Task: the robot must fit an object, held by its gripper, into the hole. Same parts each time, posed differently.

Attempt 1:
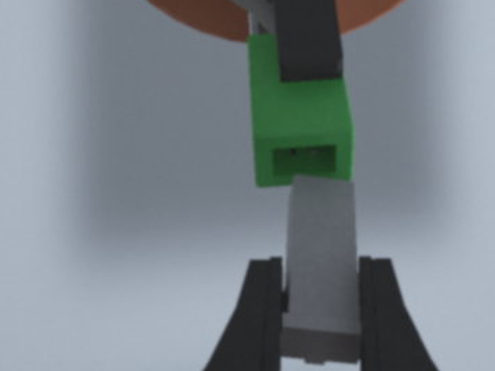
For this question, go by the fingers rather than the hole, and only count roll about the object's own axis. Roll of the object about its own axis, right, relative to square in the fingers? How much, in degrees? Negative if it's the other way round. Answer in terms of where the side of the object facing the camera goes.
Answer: 10.4

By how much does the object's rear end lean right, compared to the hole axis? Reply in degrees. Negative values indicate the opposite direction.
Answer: -5.4

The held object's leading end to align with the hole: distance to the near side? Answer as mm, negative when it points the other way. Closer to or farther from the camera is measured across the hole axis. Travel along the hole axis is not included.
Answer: 5

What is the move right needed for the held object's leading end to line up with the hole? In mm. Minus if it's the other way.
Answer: -2
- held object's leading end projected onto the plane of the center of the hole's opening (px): (319, 179)

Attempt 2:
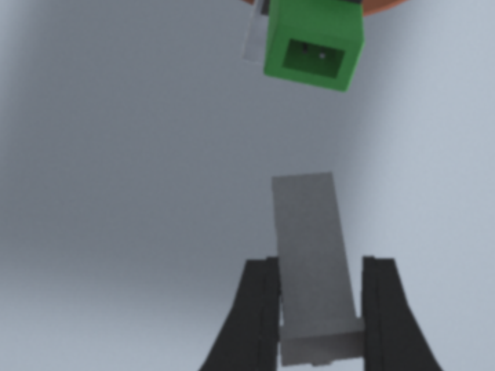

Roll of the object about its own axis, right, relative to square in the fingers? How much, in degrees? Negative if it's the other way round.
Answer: 0.2

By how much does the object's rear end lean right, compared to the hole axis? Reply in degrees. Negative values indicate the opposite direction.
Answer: 6.6

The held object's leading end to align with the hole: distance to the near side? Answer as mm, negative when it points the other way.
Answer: 7

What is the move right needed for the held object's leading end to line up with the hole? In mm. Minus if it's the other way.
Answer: 1
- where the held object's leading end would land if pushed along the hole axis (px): (304, 94)
